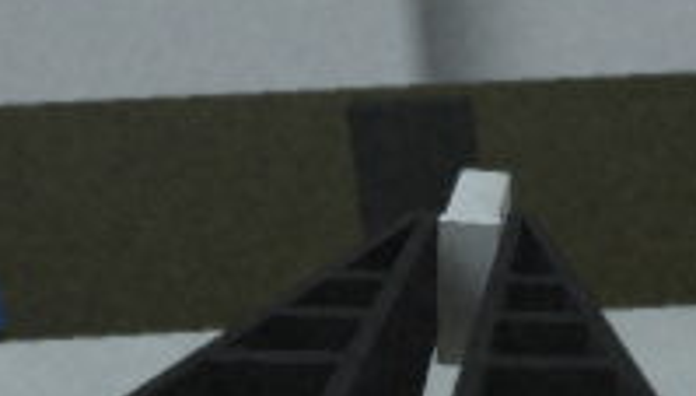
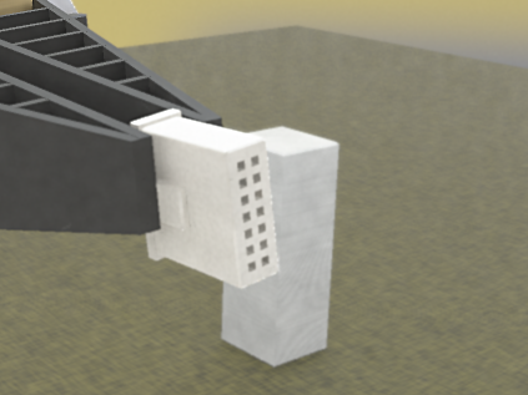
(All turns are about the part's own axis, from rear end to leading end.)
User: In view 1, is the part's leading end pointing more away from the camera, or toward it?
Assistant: away
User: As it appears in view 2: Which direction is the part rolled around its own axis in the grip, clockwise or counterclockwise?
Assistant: counterclockwise
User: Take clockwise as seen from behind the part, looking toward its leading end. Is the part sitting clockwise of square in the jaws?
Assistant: yes
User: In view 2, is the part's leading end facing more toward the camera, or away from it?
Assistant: toward
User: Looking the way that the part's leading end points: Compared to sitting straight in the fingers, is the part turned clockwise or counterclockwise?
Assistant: clockwise
